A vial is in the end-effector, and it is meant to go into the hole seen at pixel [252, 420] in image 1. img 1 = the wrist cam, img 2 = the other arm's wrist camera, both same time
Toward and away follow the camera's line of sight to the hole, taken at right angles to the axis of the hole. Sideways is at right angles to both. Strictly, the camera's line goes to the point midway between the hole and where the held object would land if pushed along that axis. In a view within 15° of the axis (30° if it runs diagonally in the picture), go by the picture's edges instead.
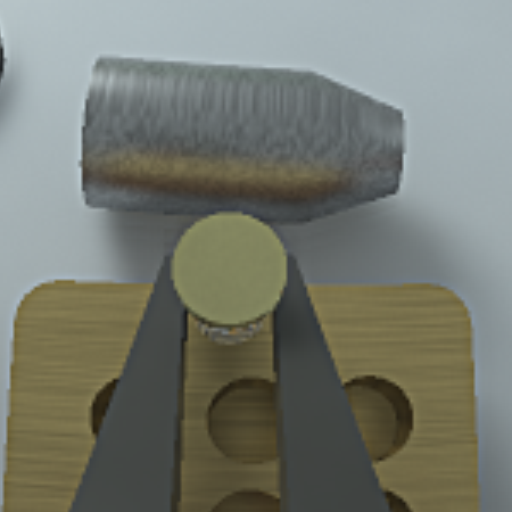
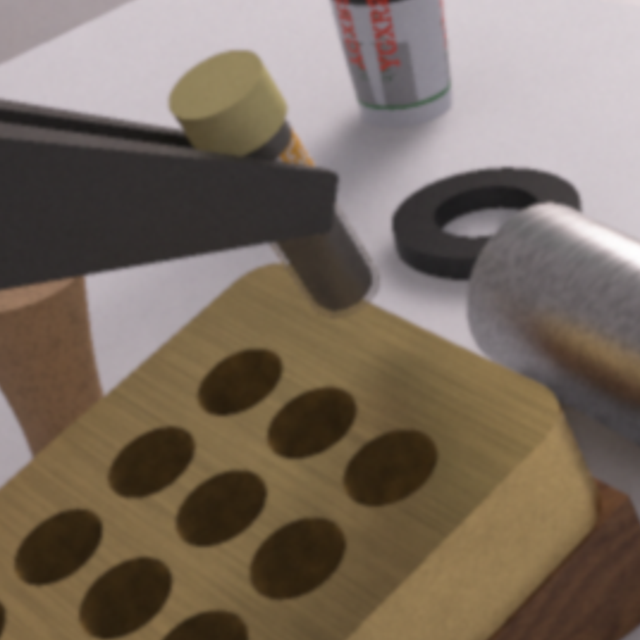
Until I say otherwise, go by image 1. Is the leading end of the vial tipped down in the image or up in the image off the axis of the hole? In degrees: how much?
3° up
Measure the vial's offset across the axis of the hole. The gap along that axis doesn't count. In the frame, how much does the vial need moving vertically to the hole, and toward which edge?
16 mm, toward the bottom edge
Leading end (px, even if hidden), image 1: [229, 308]
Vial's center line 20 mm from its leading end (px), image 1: [229, 289]
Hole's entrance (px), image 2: [311, 422]
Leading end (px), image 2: [348, 293]
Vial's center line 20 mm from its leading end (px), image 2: [281, 188]
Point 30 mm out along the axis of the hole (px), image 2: [212, 267]
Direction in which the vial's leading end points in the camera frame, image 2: [0.30, 0.57, 0.76]
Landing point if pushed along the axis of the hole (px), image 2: [374, 340]
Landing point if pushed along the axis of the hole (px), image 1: [229, 319]
